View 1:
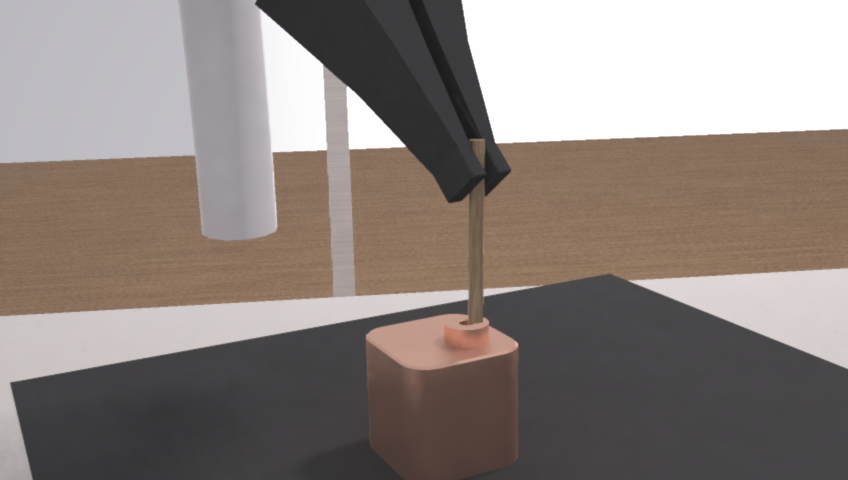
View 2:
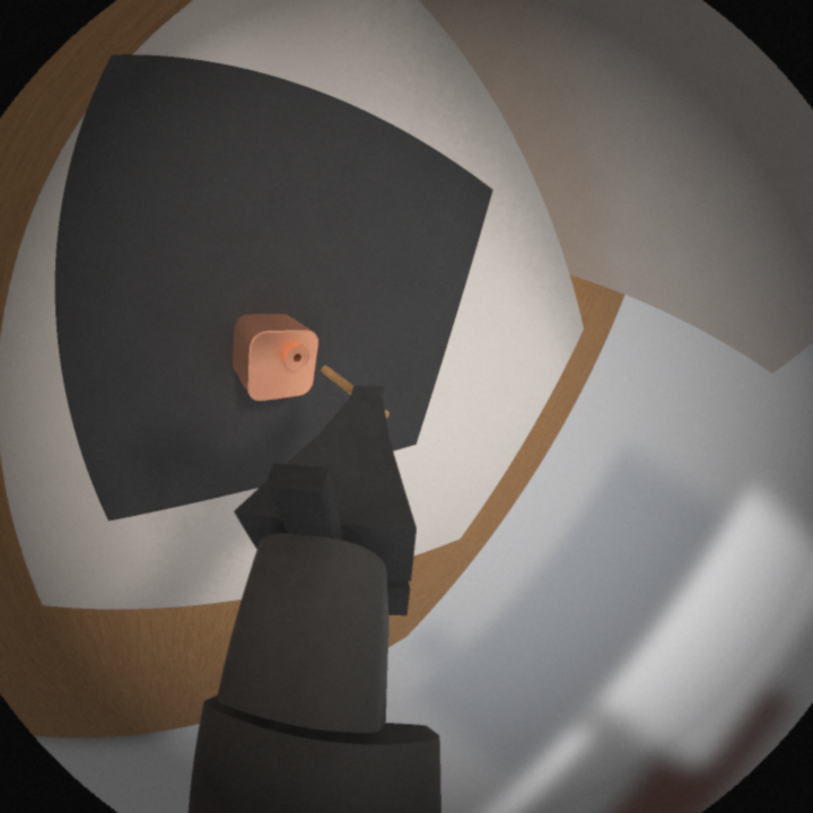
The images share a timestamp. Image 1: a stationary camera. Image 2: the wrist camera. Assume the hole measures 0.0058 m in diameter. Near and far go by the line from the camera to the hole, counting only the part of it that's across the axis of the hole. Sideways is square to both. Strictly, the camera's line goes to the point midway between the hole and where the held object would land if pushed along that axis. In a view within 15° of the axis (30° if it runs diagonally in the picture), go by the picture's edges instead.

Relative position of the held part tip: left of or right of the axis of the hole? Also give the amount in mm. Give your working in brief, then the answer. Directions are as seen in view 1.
Tip at (475, 321), hole at (466, 322)
Gap along the axis ≈ 7.0 mm
Pushed straight in, it lands at (475, 339)
Its miss has a component of 9.1 px right
Scale that way ≈ 2.68 px/mm
Offset = 9.1 / 2.68 = 3.4 mm
Answer: Right, 3.4 mm

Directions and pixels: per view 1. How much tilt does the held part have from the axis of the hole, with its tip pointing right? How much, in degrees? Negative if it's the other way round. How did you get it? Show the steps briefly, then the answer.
Tip at (475, 321)
50 mm back along its center line: (476, 185)
If it were straight, that would be at (474, 185)
The difference has a component of 2.3 px right
At about 2.86 px/mm, that's 2.3 / 2.86 = 0.8 mm
Its tail end leans asin(0.8 / 50) = 1° that way, so its tip points left
Answer: -1

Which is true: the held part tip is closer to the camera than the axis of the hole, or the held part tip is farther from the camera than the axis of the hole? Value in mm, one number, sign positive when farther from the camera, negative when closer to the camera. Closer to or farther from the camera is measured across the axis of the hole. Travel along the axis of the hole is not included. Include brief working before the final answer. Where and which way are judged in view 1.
View 1: tip at (475, 321), hole at (466, 322)
View 2: tip at (324, 369), hole at (297, 358)
Let g be the gap along the axis, d the offset away from view 1's camera, and s the offset to the right in view 1
s ≈ 3.4 mm
In view 1 it looks 0.4 mm out along the axis: 0.94 g + 0.33 d = 0.4
In view 2 it looks 18.6 mm out along the axis: 0.53 g - 0.83 d - 0.14 s = 18.6
Solving: g = 6.9 mm, d = -18.6 mm
Answer: -18.6

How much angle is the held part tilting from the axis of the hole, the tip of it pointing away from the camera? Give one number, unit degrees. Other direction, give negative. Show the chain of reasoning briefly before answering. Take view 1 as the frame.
If it were straight, the held part would be seen about 71° from end-on
It's seen about 72° from end-on
Its tail end leans 72 - 71 = 1° farther from the camera, so its tip points closer to the camera
Answer: -1
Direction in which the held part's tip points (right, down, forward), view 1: [0.01, 0.97, 0.23]
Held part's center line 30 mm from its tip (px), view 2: (348, 387)
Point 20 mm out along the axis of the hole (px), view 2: (310, 369)
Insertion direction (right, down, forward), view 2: [-0.66, -0.46, 0.59]
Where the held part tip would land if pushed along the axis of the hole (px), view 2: (320, 365)

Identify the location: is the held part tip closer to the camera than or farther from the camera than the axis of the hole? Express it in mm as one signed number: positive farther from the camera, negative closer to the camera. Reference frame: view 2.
+17.8

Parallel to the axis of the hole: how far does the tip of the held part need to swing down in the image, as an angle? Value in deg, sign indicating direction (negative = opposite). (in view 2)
-1

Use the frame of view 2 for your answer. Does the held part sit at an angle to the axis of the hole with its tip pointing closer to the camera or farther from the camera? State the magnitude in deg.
Farther, 1°

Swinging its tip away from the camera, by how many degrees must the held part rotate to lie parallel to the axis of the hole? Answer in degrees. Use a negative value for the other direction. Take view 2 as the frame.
-1
